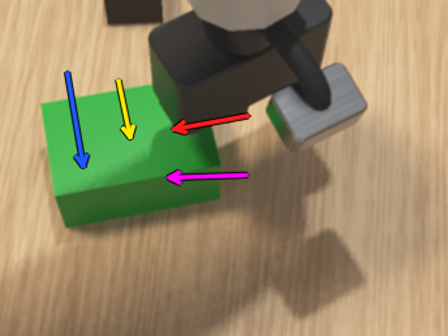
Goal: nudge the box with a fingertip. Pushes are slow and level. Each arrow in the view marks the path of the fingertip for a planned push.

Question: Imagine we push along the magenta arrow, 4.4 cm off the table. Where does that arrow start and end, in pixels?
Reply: From (246, 175) to (169, 177)

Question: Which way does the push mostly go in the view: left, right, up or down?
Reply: left

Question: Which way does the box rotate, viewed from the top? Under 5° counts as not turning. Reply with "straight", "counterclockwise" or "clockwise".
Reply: clockwise
